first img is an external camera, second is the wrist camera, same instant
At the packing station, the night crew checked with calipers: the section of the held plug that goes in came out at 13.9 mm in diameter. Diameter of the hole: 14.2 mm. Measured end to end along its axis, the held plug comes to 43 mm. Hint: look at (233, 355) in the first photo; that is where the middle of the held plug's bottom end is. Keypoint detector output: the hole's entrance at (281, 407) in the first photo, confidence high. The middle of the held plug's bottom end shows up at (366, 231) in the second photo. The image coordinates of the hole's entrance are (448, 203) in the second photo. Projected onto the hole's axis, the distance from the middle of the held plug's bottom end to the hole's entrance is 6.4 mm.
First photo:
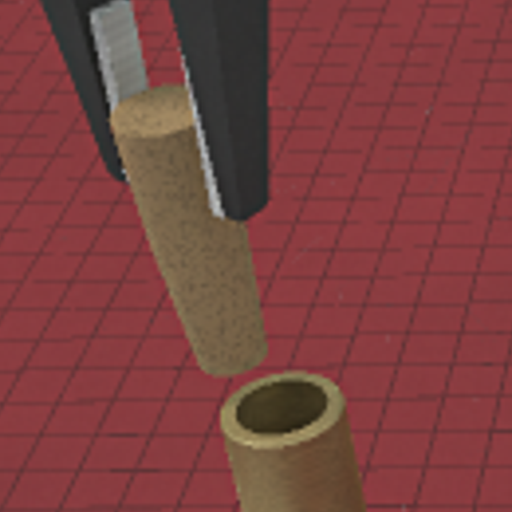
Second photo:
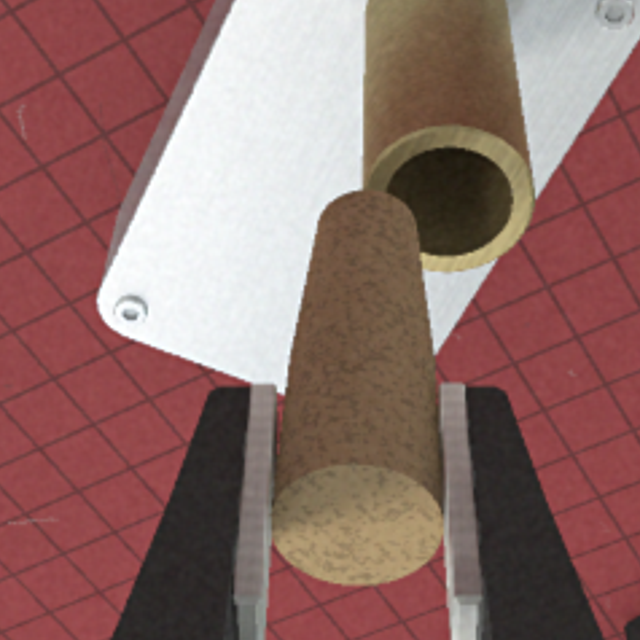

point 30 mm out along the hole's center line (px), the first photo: (244, 239)
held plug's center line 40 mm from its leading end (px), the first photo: (167, 127)
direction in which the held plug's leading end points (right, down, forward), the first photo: [0.08, 0.78, 0.62]
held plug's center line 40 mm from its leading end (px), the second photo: (357, 503)
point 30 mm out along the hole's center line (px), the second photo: (459, 375)
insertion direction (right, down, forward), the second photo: [0.01, -0.60, 0.80]
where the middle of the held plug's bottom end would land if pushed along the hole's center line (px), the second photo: (367, 198)
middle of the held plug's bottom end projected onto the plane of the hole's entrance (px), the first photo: (241, 389)
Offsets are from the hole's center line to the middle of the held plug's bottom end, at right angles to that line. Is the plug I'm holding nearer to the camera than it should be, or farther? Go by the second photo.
It's nearer than it should be.
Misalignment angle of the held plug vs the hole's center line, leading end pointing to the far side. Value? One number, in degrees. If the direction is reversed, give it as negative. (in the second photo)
-2
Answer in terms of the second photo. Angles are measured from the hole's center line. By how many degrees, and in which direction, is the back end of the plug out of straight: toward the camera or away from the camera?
2°, away from the camera
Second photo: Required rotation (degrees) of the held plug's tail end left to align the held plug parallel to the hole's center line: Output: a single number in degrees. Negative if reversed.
-1
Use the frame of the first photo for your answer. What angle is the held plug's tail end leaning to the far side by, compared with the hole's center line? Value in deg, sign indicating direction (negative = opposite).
-1
